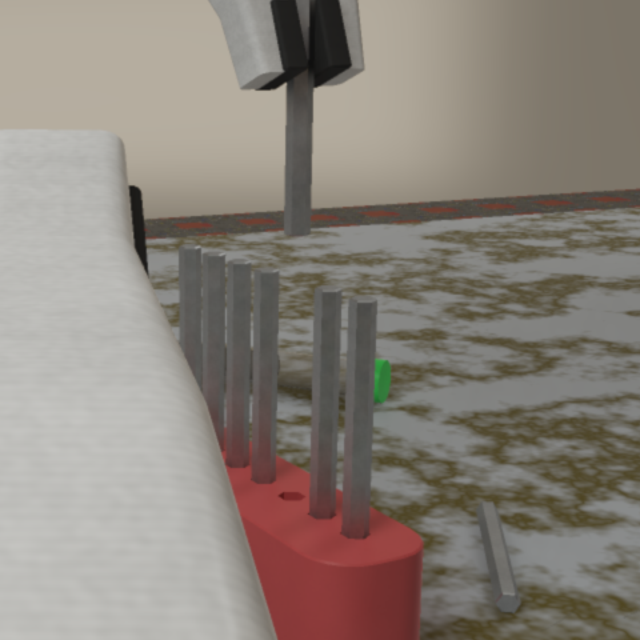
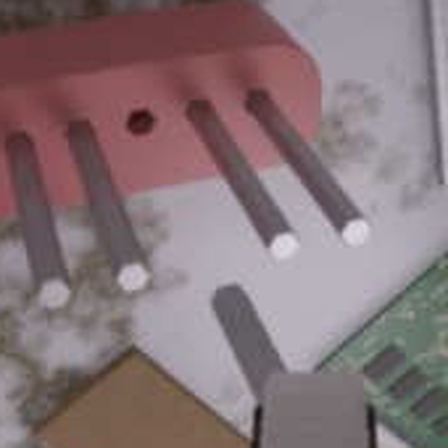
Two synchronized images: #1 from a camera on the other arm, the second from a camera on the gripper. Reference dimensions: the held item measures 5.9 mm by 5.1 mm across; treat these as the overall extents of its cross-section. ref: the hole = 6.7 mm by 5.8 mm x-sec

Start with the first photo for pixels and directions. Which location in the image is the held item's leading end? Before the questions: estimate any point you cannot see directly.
x=297, y=234

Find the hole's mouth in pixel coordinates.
x=291, y=496

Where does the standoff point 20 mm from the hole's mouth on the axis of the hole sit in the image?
x=293, y=415

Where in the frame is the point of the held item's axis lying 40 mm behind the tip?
x=300, y=52

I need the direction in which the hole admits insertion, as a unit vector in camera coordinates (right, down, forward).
[0.02, 0.97, 0.23]

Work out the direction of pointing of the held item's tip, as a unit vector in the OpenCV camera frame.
[0.02, 0.97, 0.22]

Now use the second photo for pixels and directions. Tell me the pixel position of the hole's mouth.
x=140, y=122

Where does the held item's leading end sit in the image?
x=227, y=297

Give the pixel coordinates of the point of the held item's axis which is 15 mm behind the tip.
x=258, y=359

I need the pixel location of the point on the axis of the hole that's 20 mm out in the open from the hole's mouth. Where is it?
x=162, y=167

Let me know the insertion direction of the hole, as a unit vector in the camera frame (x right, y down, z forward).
[-0.35, -0.60, 0.71]

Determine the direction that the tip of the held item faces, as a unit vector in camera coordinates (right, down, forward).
[-0.35, -0.60, 0.72]

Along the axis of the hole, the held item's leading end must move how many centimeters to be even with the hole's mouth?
6.24 cm

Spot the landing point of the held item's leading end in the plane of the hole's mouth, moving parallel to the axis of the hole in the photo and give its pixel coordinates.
x=140, y=122

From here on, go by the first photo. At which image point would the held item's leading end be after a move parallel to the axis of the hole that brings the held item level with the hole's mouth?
x=291, y=496

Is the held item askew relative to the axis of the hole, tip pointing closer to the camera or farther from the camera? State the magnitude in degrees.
Closer, 0.1°

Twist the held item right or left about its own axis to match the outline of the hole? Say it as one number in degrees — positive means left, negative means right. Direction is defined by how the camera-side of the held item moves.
0.0

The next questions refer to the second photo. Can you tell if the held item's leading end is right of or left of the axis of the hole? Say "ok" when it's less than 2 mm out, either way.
ok
